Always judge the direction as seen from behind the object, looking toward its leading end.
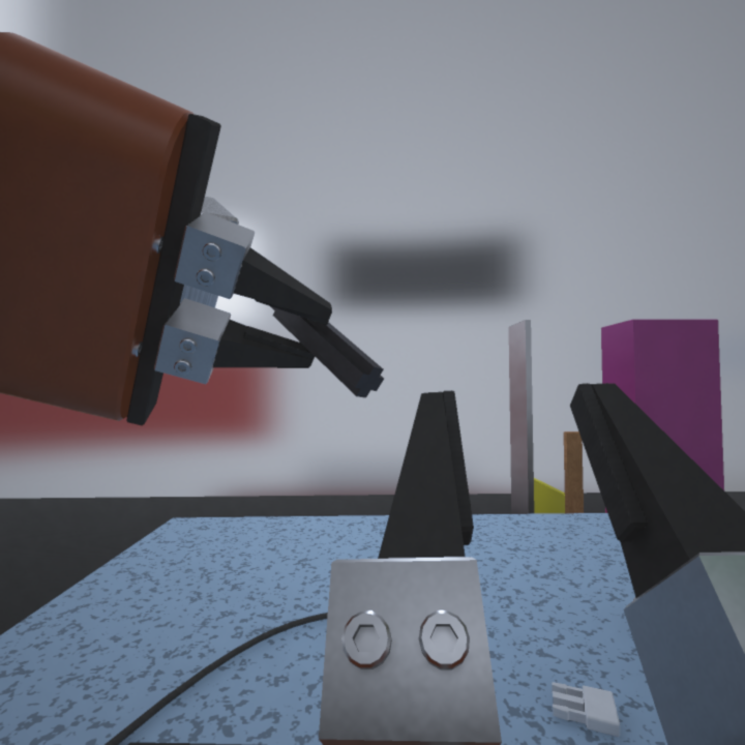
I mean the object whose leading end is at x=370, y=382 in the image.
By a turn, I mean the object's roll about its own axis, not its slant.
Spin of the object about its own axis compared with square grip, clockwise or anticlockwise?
anticlockwise

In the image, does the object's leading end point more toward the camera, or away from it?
toward
